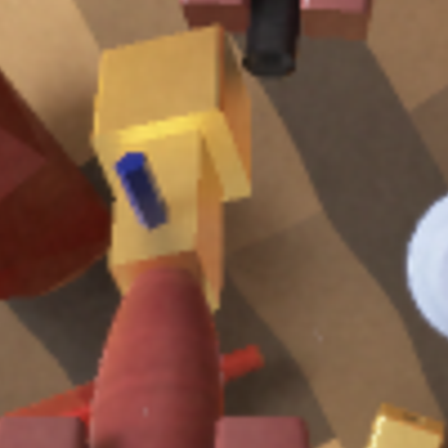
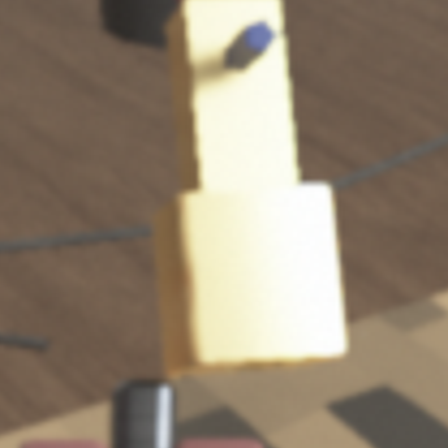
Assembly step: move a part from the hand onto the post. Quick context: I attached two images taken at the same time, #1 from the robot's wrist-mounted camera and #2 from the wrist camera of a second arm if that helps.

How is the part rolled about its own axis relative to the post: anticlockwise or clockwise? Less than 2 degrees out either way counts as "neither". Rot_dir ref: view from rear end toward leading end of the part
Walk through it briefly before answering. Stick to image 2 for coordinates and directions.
Across its leading end, its midline runs from x=178, y=371 to x=327, y=360
Matched to the post, that would run from x=176, y=373 to x=331, y=359
So it's rolled about 15° anticlockwise
Final answer: anticlockwise
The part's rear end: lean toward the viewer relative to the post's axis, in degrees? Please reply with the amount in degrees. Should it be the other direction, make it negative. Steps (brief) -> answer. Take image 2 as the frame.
Leading end at x=254, y=366
30 mm back along its center line: x=221, y=20
If it were straight, that would be at x=253, y=34
The difference has a component of 18.2 px toward the viewer
At about 4.59 px/mm, that's 18.2 / 4.59 = 4.0 mm
Its rear end leans asin(4.0 / 30) = 8° that way, so its leading end points away from the viewer
Final answer: 8
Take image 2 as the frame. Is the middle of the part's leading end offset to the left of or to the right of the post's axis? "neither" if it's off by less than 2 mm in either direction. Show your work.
Leading end at x=254, y=366, post at x=144, y=382
Gap along the axis ≈ 1.5 mm
Pushed straight on, it lands at x=254, y=383
Its miss has a component of 109.9 px to the right
Scale that way ≈ 11.97 px/mm
Offset = 109.9 / 11.97 = 9.2 mm
Final answer: right
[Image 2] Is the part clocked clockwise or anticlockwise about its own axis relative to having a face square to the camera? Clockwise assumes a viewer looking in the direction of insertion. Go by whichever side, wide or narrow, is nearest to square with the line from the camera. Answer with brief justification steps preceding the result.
Across its leading end, its midline runs from x=178, y=371 to x=327, y=360
Square to the camera, that would run from x=176, y=373 to x=331, y=358
So it's rolled about 16° anticlockwise
Final answer: anticlockwise
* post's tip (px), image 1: x=268, y=70
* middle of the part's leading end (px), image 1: x=177, y=79
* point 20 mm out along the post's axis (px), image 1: x=249, y=219
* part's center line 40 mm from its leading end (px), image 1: x=160, y=363
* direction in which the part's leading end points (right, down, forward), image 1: [0.02, -0.67, 0.74]
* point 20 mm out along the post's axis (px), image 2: x=148, y=154
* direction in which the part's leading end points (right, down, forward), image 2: [0.09, 0.99, -0.13]
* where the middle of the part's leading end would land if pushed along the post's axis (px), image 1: x=179, y=69
